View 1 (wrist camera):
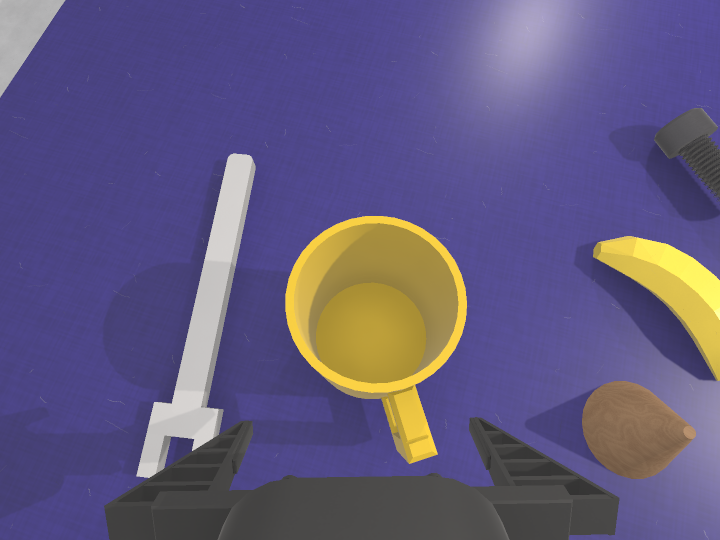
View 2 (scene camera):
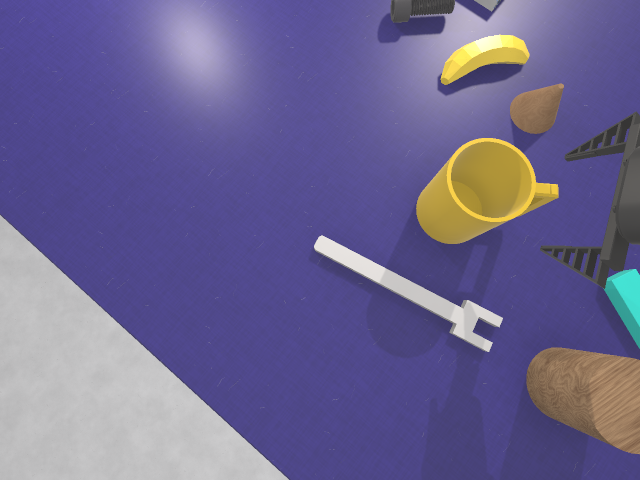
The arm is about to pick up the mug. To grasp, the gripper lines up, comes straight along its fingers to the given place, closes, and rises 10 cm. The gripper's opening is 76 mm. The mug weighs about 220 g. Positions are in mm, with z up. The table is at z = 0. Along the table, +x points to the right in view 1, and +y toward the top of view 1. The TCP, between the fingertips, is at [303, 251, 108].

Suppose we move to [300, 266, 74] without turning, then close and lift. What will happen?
It's held firmly, and lifts cleanly.

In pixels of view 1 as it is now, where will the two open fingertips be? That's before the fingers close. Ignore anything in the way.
[265, 388] and [440, 386]

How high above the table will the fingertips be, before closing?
74 mm
